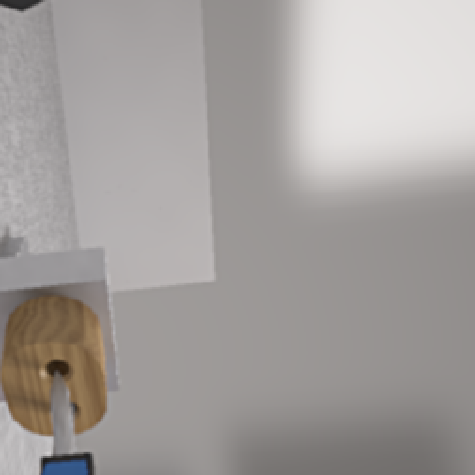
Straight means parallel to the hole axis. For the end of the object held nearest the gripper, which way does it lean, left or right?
right
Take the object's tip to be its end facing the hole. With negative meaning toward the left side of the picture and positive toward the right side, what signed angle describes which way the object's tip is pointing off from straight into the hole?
-5.0°
